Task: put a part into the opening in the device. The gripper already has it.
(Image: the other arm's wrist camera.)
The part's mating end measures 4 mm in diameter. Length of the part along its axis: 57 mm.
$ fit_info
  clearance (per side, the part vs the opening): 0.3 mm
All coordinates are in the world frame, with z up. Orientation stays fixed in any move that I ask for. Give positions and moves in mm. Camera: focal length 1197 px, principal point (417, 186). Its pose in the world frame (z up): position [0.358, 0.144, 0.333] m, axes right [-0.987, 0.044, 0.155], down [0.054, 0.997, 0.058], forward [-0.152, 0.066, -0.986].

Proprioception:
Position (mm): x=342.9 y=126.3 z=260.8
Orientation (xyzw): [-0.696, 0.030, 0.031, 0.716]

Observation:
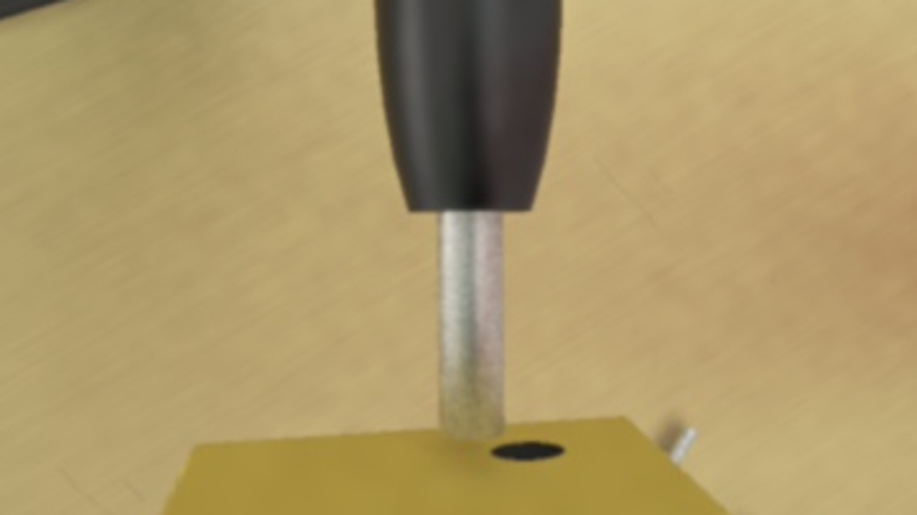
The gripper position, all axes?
x=342.9 y=126.3 z=260.8
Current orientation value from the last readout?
[-0.696, 0.030, 0.031, 0.716]
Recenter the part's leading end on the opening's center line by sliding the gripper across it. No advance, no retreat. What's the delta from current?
x=-3.6 y=0.0 z=-0.9
